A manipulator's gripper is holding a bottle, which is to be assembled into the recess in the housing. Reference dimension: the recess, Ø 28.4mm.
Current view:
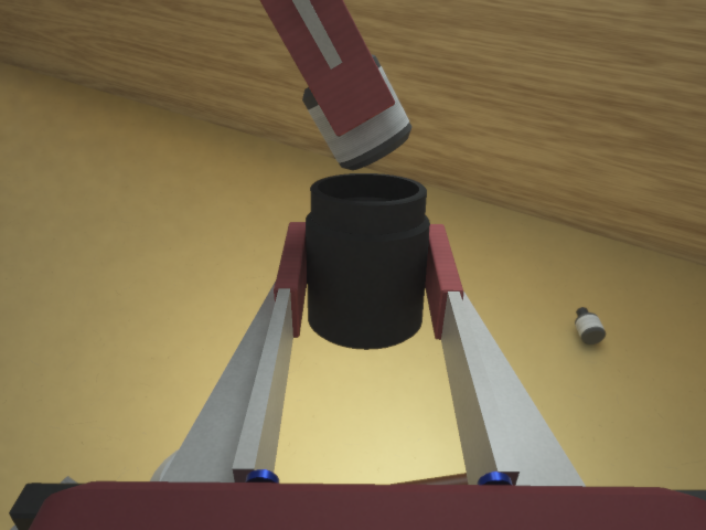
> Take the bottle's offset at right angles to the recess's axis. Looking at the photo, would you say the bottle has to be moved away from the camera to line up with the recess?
No

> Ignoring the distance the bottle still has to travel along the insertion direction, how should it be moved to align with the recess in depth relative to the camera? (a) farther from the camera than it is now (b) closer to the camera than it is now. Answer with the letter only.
b

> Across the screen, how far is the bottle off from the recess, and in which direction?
2.7 mm to the right

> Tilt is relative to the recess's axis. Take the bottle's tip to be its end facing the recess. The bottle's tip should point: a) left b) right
a

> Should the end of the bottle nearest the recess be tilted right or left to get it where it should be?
left
